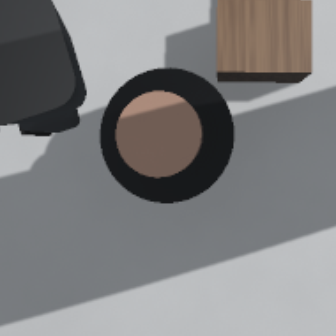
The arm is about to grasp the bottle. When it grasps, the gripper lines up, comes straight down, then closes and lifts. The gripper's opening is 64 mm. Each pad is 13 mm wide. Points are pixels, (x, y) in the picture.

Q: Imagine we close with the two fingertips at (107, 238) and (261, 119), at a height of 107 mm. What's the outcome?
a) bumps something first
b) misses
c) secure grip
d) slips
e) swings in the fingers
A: d
